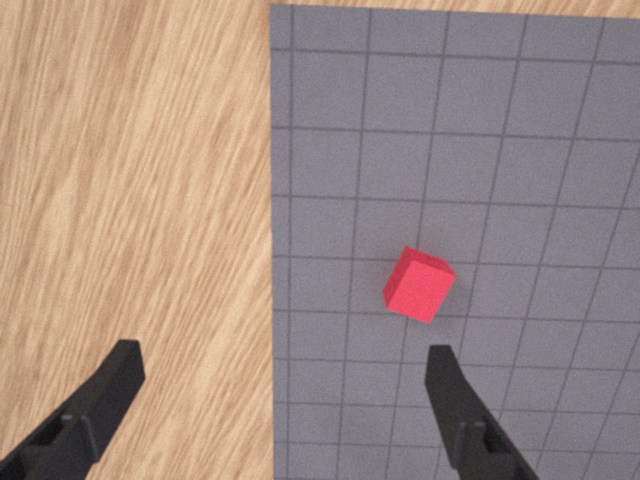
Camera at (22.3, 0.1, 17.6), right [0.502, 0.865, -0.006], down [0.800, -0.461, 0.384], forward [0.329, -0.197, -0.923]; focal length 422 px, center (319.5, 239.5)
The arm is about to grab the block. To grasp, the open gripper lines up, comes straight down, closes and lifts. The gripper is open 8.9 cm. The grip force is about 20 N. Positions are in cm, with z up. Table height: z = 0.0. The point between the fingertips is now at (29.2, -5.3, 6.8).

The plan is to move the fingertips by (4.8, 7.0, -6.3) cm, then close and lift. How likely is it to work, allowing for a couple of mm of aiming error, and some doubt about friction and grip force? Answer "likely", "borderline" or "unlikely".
borderline

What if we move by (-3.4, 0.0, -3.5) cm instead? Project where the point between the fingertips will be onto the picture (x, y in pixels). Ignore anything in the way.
(243, 233)

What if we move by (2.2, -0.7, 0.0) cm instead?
(303, 416)

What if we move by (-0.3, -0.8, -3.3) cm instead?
(269, 309)
